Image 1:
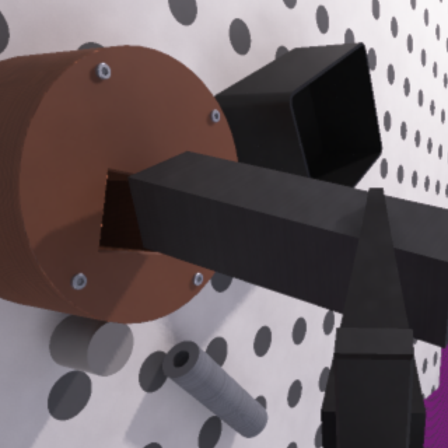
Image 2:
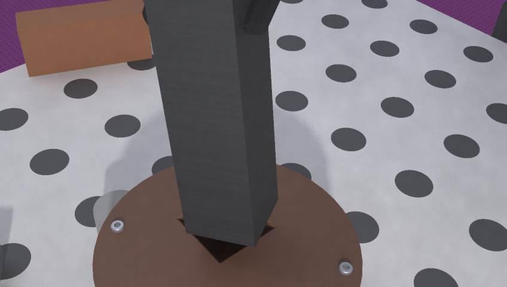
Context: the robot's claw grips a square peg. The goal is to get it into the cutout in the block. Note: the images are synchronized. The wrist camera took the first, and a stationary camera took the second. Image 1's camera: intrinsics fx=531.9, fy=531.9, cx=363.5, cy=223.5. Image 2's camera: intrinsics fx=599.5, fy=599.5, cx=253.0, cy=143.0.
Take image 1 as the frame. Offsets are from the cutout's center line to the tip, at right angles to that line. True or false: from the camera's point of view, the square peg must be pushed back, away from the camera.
False
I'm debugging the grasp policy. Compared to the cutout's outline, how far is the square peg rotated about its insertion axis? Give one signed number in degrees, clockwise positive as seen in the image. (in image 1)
-30°
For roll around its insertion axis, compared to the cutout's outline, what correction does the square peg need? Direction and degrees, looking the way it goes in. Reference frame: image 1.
Clockwise 30°
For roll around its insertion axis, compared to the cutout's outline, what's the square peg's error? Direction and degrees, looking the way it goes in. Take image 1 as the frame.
Counterclockwise 30°
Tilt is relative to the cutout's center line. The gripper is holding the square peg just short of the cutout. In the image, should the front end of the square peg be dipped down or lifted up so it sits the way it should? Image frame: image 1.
down
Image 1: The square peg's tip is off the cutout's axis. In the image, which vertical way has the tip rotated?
Up
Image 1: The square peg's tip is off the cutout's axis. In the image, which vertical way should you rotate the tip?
Down
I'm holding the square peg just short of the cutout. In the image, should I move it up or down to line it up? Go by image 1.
down
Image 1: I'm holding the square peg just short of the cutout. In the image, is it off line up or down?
up
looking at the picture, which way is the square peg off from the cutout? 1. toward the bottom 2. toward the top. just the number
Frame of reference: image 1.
2
